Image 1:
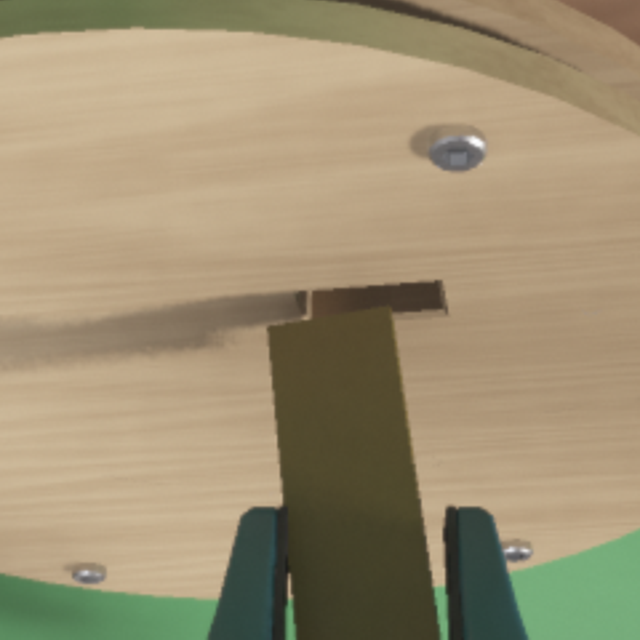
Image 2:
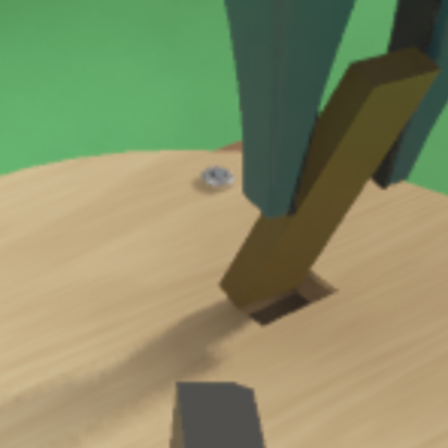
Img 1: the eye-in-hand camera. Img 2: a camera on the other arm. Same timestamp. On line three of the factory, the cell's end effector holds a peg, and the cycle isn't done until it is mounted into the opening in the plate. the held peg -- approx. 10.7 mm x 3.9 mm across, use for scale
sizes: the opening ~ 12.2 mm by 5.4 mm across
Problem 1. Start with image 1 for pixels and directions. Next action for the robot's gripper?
Tilt the peg's tail end 8 degrees left and 13 degrees toward the camera, pivoting on its tip. Move the peg 3.7 mm right and 0.6 mm away from the camera. Then guide it straight in.
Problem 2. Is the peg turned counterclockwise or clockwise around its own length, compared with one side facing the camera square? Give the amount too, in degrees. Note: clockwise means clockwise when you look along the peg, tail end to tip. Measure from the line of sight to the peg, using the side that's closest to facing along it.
counterclockwise, 6 degrees
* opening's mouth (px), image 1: (372, 304)
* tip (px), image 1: (331, 322)
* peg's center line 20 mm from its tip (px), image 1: (361, 575)
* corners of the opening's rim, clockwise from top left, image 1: (299, 294), (437, 283), (443, 314), (310, 324)
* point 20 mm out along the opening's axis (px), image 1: (374, 538)
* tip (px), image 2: (259, 285)
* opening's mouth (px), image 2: (283, 295)
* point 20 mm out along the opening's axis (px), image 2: (318, 155)
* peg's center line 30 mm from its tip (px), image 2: (377, 96)
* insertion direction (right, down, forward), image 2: [-0.08, 0.73, 0.68]
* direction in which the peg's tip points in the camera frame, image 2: [-0.30, 0.60, 0.74]
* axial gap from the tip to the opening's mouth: 2.1 mm
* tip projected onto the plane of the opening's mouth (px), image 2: (256, 299)
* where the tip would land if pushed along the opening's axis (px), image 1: (331, 300)
